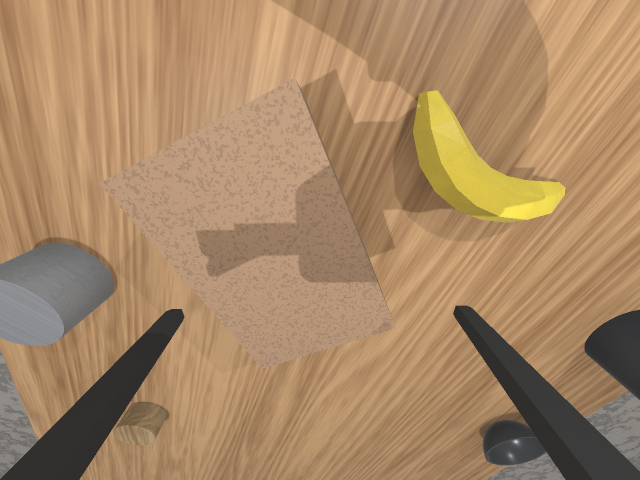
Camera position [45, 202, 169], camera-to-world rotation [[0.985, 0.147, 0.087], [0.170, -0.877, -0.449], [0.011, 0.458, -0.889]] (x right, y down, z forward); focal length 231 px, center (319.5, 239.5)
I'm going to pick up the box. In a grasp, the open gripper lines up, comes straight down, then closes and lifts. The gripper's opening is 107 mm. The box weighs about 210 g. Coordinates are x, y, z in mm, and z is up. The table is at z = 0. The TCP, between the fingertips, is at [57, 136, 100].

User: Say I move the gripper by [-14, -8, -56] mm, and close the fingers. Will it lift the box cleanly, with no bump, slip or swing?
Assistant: Yes
